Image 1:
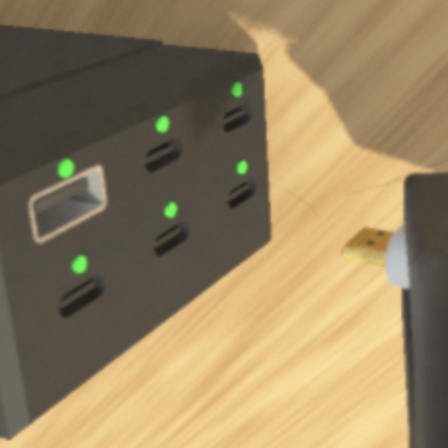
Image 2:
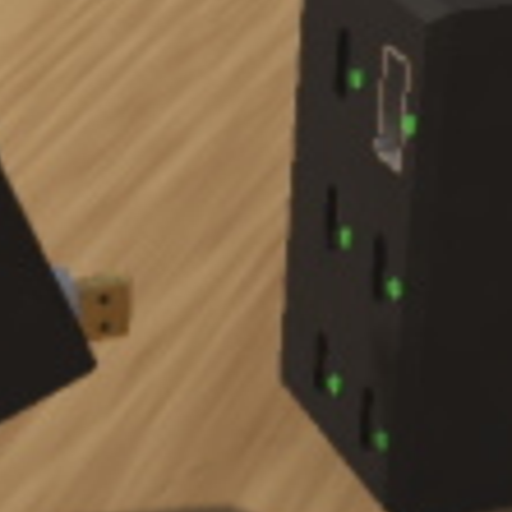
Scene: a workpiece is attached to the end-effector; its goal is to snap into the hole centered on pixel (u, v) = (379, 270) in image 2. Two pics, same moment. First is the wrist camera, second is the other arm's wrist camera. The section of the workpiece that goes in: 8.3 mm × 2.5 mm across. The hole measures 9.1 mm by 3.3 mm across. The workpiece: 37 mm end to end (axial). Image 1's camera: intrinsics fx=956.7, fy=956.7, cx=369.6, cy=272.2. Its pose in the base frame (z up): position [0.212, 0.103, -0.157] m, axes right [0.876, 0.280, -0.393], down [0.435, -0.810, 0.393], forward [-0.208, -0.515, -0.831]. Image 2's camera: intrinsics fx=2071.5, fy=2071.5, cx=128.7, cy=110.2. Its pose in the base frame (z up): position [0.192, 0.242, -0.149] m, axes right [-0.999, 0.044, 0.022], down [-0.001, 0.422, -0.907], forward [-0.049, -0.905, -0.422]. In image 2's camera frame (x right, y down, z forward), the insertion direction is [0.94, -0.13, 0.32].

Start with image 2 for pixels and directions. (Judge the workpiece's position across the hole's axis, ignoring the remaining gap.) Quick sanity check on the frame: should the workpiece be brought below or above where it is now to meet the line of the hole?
Below
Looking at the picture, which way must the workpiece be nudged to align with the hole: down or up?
Down
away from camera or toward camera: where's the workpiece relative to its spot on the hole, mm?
away from camera, 12.4 mm
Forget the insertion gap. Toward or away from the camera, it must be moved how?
Toward the camera
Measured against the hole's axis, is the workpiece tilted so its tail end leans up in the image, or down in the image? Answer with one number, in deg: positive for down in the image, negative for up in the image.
0
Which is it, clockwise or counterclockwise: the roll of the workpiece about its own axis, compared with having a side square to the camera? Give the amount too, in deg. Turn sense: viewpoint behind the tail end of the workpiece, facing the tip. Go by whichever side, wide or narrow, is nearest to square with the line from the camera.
Can't tell exactly from this view: somewhere between 39° clockwise and 9° clockwise. I'd look again from closer, or from another side.
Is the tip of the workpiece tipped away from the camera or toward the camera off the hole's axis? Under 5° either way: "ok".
ok
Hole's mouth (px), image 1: (164, 154)
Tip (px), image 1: (353, 242)
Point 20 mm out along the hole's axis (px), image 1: (293, 173)
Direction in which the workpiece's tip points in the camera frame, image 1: [-0.92, -0.17, 0.36]
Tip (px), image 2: (127, 303)
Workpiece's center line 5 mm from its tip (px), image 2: (86, 309)
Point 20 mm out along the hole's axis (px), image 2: (215, 297)
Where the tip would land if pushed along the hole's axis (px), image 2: (333, 268)
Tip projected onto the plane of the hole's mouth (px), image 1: (193, 215)
